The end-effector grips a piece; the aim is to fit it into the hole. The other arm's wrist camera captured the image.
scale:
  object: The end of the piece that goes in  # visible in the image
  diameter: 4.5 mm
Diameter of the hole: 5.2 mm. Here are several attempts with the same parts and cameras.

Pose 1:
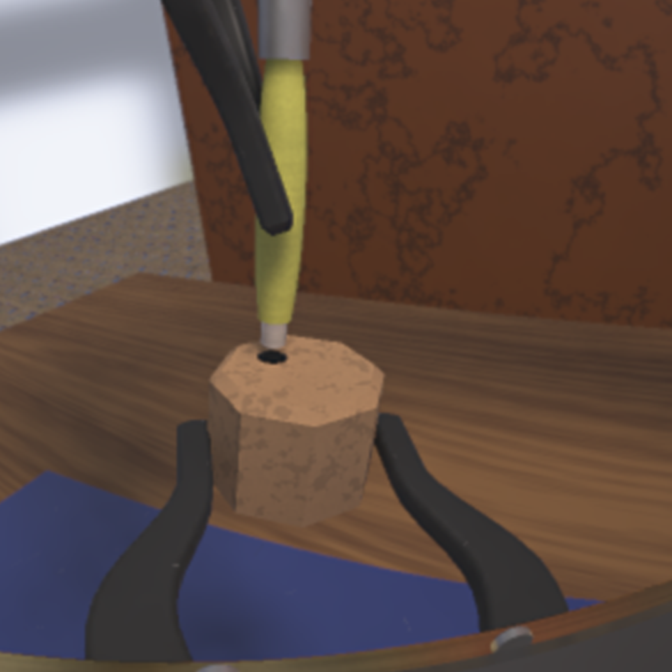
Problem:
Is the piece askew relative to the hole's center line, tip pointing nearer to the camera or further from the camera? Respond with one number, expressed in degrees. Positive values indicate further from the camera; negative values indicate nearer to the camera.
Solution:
0

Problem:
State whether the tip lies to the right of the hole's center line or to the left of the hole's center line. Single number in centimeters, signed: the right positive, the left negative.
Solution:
0.00

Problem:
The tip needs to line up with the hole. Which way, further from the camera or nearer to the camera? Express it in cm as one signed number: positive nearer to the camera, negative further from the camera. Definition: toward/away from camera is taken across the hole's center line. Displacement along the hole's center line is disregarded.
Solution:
0.00
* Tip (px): (273, 343)

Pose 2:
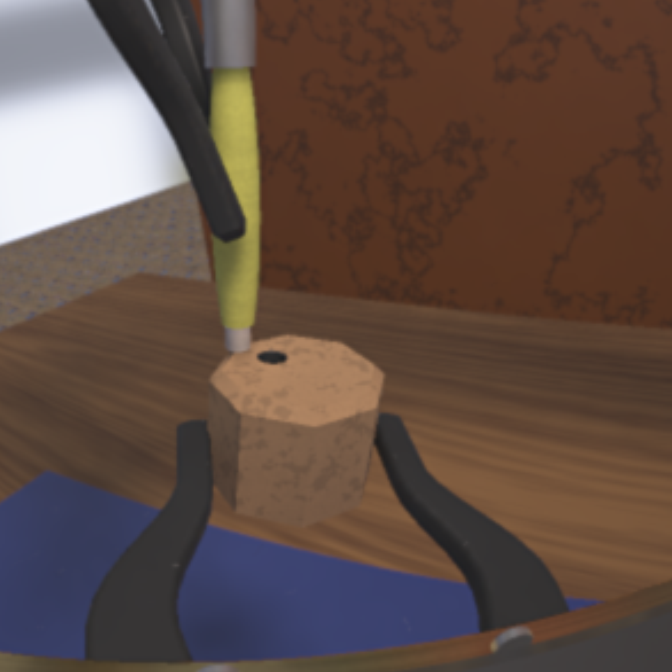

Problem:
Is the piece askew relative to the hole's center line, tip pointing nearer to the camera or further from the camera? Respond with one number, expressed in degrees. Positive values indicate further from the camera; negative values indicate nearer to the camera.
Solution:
+1

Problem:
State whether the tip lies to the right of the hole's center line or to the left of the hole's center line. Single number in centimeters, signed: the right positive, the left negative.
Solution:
-0.63

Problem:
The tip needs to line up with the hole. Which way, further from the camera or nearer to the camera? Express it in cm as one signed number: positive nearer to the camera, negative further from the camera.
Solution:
+0.09
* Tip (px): (238, 346)

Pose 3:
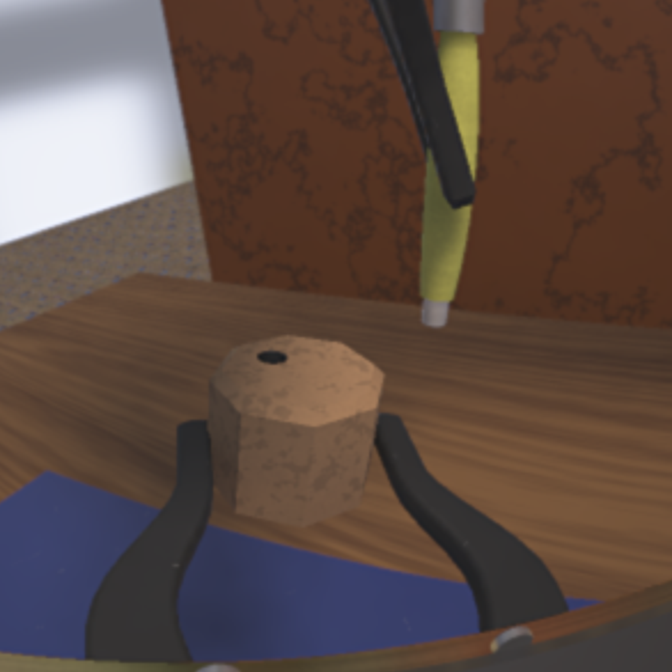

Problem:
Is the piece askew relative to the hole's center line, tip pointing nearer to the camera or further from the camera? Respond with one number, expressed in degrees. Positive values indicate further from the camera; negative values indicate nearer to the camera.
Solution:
0

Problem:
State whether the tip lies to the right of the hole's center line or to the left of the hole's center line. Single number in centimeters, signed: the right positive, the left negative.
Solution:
+2.83
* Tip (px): (433, 321)

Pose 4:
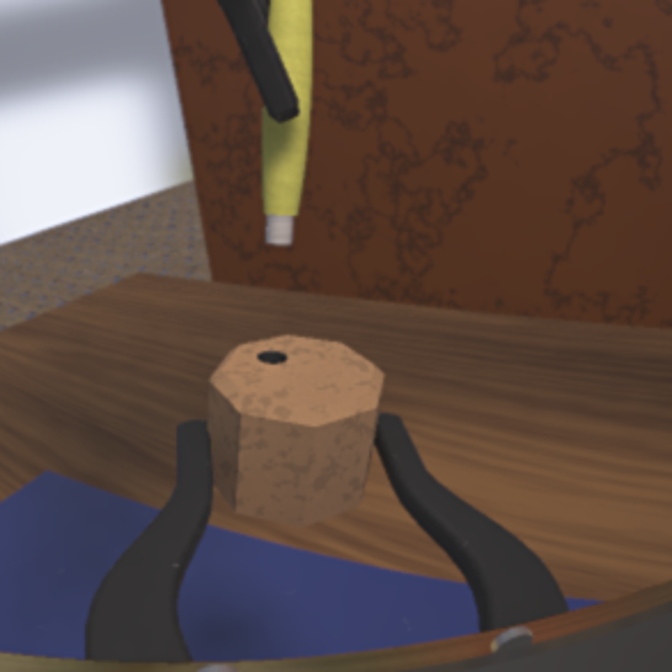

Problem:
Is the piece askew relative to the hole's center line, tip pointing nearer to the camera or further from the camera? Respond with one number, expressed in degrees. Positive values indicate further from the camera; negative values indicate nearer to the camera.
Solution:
-11

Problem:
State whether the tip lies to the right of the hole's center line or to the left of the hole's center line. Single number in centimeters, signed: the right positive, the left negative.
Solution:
0.00

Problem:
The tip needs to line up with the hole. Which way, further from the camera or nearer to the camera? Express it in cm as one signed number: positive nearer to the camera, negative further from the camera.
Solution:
+0.21
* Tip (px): (278, 242)

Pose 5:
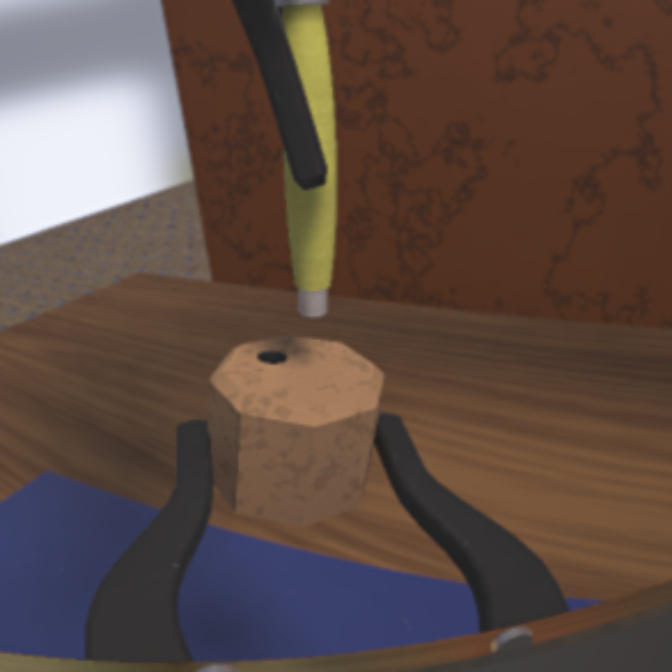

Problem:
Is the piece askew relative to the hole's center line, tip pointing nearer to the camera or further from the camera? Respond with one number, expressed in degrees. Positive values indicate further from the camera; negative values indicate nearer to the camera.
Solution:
+1

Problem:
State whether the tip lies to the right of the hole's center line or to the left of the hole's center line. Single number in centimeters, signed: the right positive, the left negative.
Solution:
+0.65

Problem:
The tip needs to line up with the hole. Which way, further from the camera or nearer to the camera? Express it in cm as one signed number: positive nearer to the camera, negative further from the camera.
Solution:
-0.46
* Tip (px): (313, 311)

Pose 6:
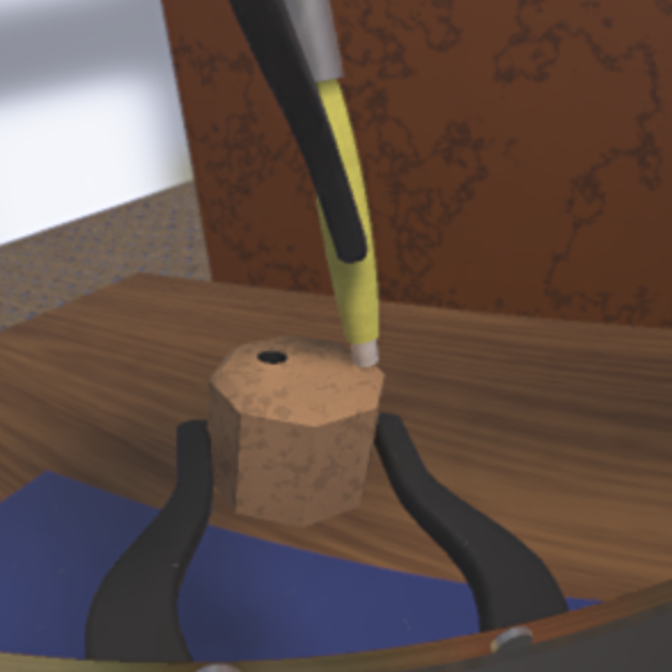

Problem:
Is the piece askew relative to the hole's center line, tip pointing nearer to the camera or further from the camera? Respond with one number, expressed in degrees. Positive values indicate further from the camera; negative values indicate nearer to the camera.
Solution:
-2

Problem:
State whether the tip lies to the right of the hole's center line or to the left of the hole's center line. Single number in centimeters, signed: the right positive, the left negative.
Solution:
+1.69

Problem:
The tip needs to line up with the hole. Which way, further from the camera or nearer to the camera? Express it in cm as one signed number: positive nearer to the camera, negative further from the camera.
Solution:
-0.02
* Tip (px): (365, 361)

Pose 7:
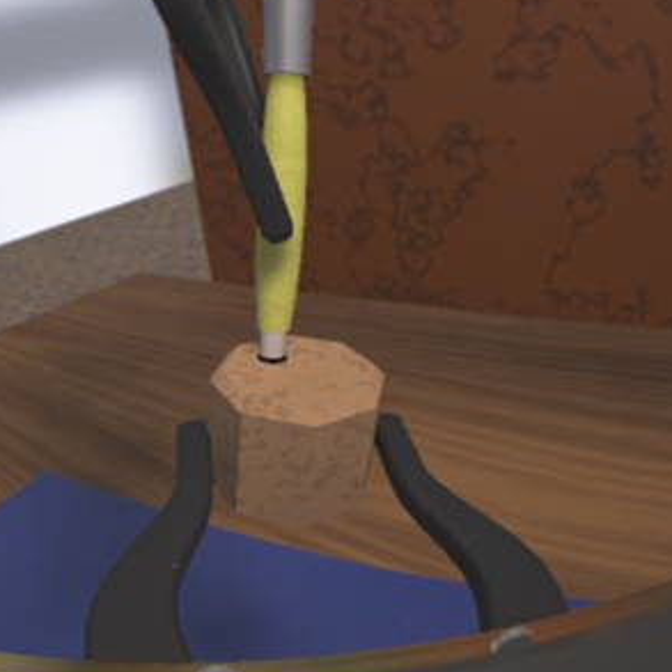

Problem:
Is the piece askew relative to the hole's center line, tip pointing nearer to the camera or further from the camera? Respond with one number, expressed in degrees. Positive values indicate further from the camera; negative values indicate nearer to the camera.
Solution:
-10

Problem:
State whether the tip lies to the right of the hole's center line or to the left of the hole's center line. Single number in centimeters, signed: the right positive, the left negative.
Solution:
-0.02

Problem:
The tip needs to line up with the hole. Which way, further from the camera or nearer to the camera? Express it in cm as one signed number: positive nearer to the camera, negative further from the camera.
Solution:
+0.01
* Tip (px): (271, 354)

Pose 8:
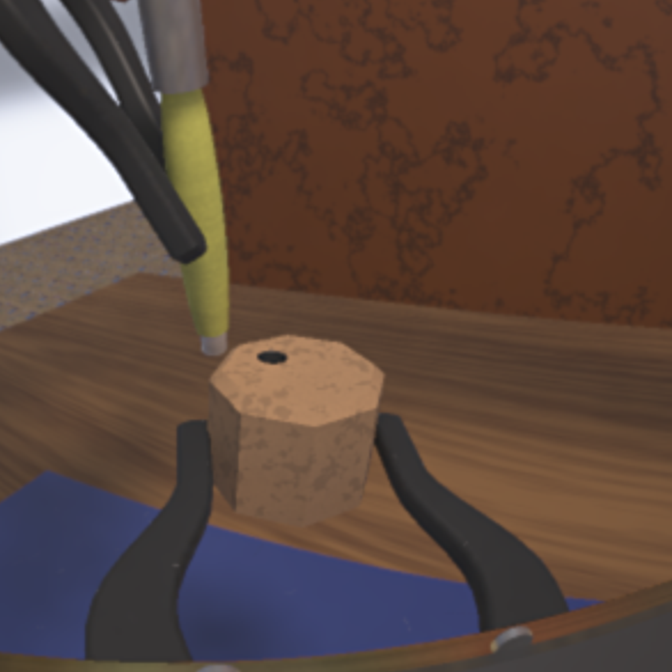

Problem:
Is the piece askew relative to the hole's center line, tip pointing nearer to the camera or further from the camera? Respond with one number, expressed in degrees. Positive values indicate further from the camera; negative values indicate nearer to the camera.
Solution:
+14

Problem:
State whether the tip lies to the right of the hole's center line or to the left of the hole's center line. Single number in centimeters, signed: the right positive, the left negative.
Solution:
-1.06

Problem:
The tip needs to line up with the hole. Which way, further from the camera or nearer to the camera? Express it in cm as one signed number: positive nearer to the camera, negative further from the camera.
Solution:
+0.14
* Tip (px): (214, 348)
